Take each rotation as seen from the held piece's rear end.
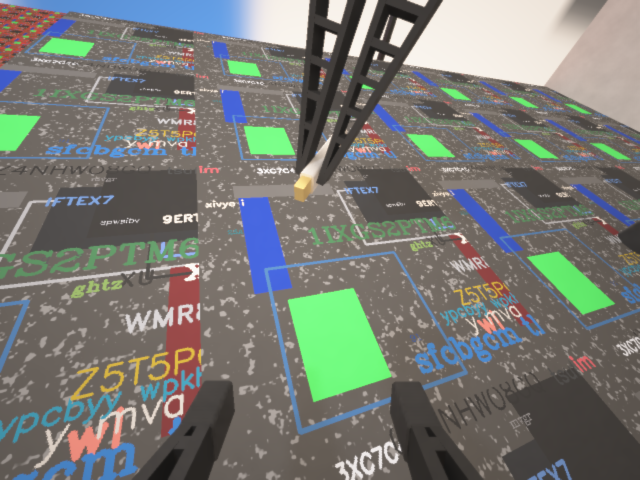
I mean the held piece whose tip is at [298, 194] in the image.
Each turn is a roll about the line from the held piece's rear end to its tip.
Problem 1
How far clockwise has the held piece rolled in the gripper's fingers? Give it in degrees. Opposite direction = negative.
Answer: +8

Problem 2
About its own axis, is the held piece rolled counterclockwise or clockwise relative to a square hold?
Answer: clockwise
